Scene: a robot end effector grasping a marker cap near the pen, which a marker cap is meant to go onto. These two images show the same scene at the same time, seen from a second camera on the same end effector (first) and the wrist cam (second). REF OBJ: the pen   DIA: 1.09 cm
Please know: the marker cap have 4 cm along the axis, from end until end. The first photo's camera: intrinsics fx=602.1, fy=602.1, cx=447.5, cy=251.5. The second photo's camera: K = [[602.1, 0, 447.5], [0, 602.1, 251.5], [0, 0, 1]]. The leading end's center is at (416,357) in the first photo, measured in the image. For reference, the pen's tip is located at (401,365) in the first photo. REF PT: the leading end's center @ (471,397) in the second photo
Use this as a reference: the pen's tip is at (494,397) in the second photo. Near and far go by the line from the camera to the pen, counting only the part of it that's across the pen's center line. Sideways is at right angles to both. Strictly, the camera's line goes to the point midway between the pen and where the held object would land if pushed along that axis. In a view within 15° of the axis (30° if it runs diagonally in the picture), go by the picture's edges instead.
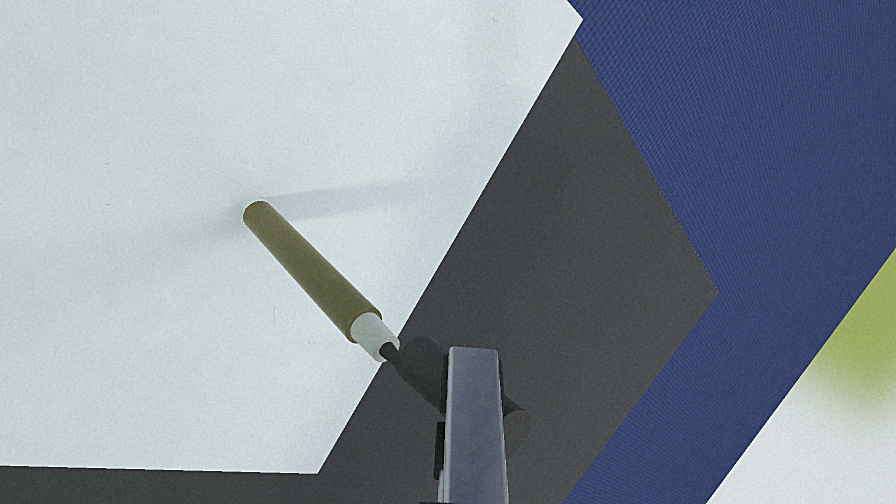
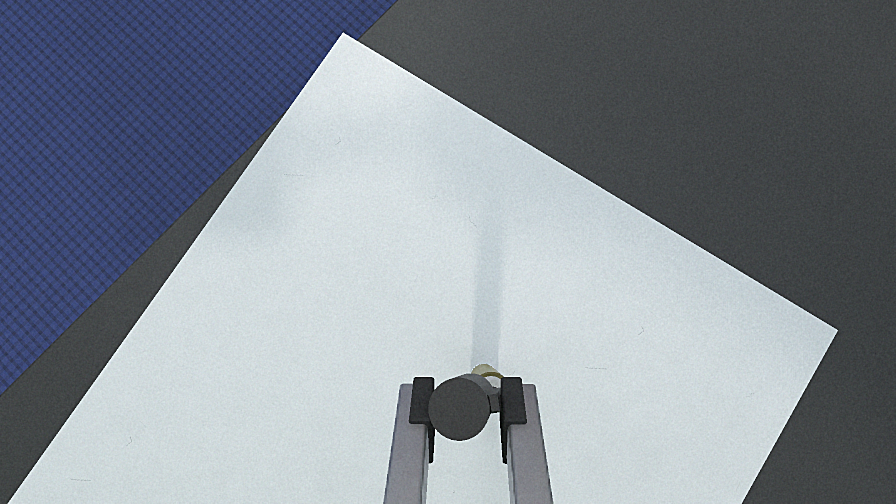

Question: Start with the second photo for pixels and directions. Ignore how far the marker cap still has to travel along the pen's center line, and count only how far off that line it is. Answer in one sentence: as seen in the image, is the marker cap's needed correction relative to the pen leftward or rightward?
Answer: Its needed correction is rightward.
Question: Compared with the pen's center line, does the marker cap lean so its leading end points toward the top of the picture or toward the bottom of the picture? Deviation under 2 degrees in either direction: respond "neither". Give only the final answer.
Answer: neither
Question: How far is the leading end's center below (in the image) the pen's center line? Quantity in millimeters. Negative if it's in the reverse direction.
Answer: 0
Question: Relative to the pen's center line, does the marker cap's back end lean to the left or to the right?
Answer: Left
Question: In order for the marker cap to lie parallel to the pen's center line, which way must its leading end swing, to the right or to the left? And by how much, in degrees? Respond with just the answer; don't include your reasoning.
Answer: Left, 4.5 degrees
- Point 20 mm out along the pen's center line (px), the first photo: (439,404)
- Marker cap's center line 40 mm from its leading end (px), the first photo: (507,435)
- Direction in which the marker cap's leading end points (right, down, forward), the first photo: [-0.60, -0.35, 0.72]
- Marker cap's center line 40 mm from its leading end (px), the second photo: (458,408)
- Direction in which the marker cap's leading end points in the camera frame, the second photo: [0.11, 0.17, 0.98]
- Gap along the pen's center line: 7 mm
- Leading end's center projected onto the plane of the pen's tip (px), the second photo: (470,396)
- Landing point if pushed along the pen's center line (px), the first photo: (404,345)
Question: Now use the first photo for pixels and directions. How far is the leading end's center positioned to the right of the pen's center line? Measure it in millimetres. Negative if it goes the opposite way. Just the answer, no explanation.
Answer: 5
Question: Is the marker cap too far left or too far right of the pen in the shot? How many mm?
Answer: Right, 5 mm
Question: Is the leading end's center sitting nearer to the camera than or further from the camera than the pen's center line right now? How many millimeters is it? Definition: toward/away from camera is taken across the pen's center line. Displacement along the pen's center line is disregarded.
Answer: Nearer, 6 mm
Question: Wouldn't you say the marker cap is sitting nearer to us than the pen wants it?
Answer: Yes
